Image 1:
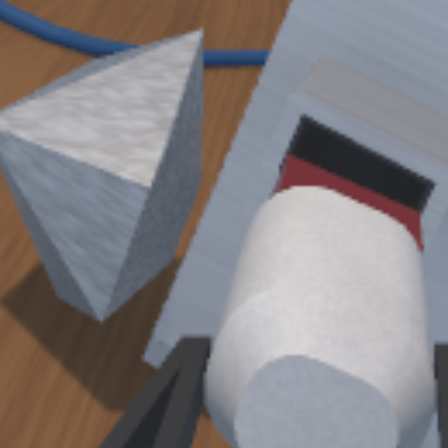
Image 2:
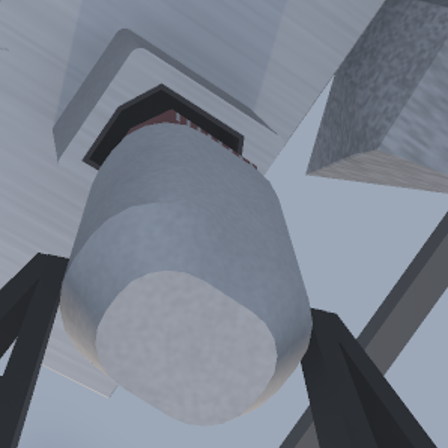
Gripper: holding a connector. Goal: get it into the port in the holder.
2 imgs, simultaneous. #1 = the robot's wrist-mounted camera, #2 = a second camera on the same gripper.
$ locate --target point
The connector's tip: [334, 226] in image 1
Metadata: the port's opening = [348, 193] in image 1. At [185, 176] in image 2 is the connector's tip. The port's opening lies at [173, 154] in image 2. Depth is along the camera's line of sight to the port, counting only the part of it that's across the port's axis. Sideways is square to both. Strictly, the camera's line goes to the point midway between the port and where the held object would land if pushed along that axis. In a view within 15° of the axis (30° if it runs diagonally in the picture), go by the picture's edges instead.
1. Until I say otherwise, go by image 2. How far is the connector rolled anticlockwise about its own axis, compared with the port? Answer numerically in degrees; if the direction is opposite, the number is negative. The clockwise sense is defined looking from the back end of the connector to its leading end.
0
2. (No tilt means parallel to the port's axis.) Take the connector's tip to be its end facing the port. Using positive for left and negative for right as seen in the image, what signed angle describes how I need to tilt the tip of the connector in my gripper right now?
10°
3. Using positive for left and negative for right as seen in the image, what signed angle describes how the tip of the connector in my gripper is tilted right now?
-10°
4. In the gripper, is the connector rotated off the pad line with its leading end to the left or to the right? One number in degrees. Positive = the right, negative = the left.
0
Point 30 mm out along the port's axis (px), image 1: [295, 301]
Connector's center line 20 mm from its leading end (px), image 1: [328, 299]
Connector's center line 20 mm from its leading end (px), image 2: [185, 236]
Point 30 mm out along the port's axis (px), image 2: [221, 233]
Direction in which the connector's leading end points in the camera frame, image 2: [0.00, -0.21, 0.98]
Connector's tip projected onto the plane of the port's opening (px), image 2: [171, 153]
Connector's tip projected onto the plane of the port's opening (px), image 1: [350, 194]
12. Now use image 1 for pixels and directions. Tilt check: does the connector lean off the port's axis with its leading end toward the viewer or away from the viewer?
Away
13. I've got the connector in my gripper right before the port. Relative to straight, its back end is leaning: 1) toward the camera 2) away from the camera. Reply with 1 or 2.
1
